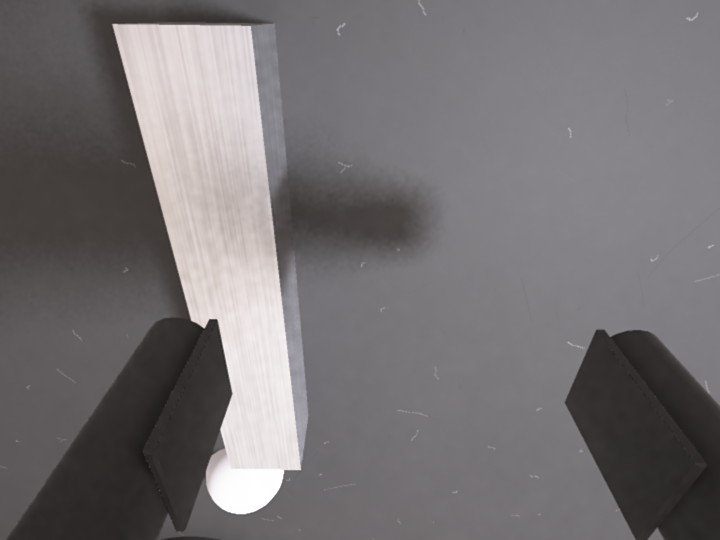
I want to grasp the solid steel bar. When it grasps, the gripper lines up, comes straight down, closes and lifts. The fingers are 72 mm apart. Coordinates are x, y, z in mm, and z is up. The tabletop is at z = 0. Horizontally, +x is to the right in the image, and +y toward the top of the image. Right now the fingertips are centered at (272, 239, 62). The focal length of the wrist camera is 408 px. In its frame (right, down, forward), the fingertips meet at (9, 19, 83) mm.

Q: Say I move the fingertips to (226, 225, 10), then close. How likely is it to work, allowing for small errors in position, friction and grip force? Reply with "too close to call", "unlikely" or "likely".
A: likely
